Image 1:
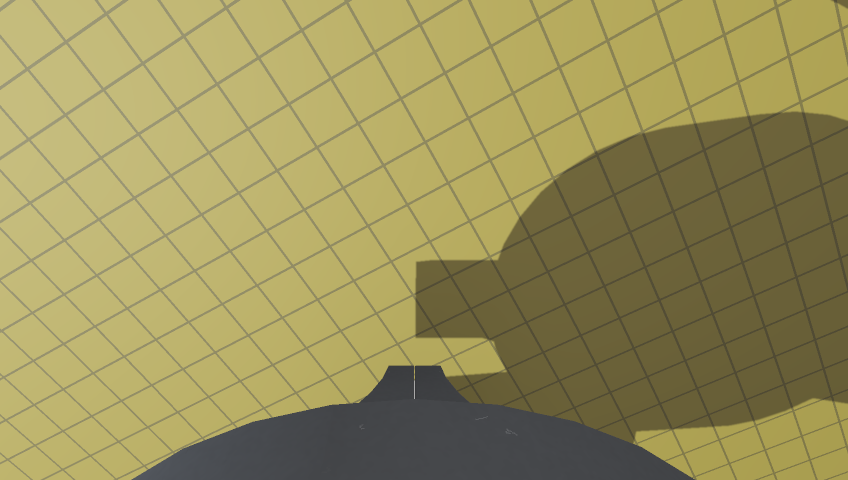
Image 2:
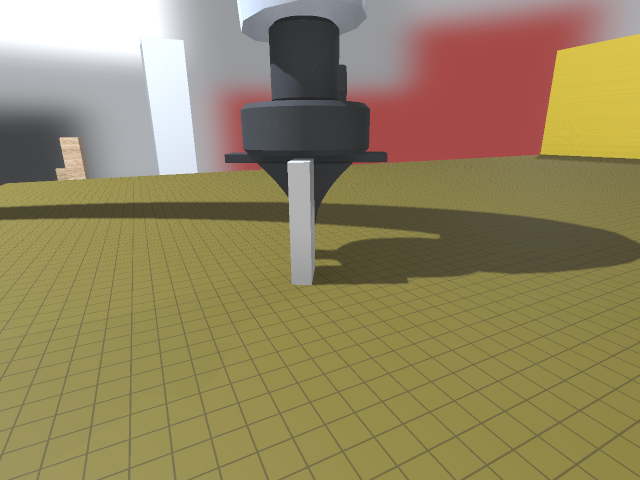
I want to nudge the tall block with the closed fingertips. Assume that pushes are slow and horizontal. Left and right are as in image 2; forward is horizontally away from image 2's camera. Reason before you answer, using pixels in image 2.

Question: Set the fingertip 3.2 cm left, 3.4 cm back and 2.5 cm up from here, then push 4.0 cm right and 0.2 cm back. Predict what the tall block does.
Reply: Center of mass: (302, 220)
Path: (253, 198) to (318, 198)
The push is 5.0 cm up, and the edge of the base is 0.6 cm past the center of mass.
Tipping takes table friction over about 0.1, and most tables have more.
Answer: It starts to tip over.
